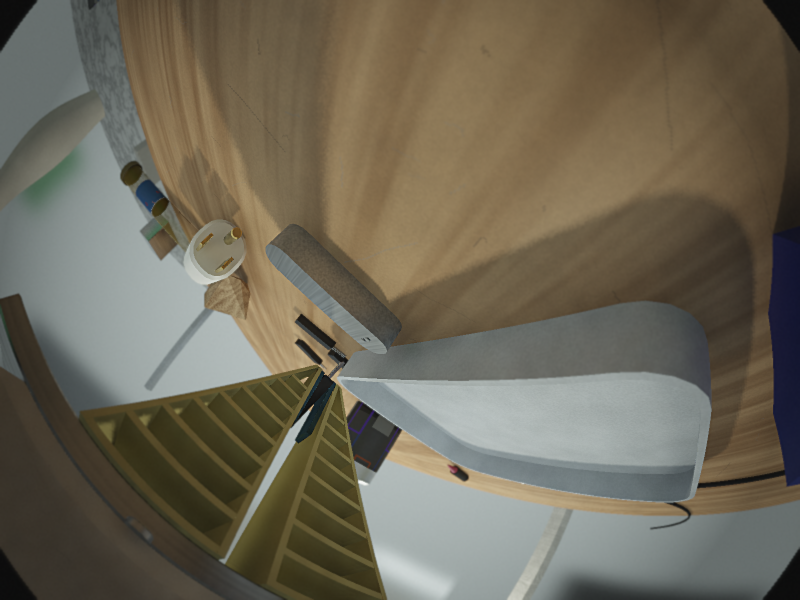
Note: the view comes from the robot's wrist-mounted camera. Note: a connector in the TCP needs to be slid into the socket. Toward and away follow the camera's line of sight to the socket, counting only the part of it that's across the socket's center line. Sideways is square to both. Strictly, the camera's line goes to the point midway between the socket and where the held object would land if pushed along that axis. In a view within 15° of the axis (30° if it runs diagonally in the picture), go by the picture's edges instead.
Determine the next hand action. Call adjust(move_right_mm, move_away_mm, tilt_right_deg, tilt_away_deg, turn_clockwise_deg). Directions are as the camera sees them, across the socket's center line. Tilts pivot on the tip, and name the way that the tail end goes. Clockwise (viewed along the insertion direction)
adjust(2.4, -23.3, 8, 0, 6)
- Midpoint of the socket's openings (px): [366, 339]
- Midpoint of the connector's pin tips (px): [342, 362]
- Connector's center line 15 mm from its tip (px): [318, 388]
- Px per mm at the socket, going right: 2.9
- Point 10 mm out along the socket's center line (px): [350, 362]
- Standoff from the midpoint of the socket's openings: 6.0 mm
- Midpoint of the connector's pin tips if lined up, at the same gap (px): [356, 353]
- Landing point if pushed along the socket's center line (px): [350, 351]
